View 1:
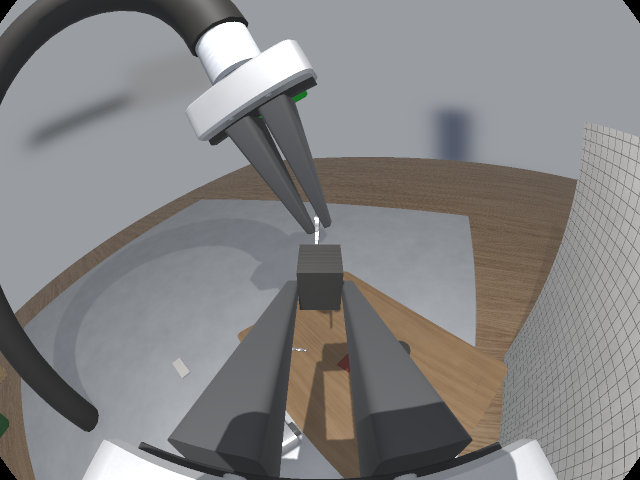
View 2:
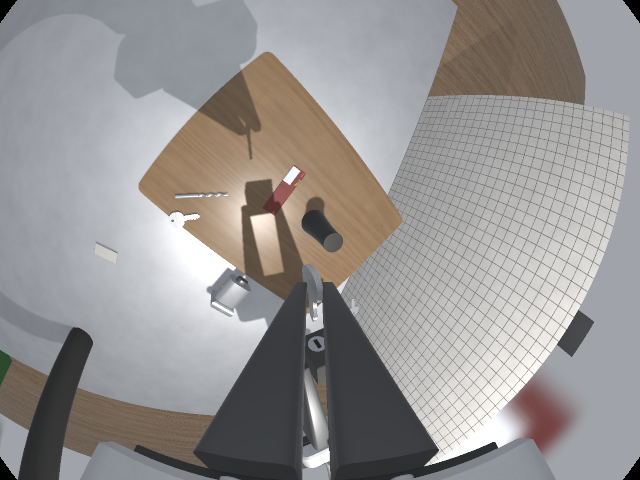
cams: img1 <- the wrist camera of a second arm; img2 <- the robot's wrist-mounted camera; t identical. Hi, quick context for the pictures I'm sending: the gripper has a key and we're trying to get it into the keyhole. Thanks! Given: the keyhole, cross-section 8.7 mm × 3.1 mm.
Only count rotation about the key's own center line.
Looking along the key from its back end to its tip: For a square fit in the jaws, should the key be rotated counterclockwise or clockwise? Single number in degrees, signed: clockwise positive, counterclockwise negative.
25
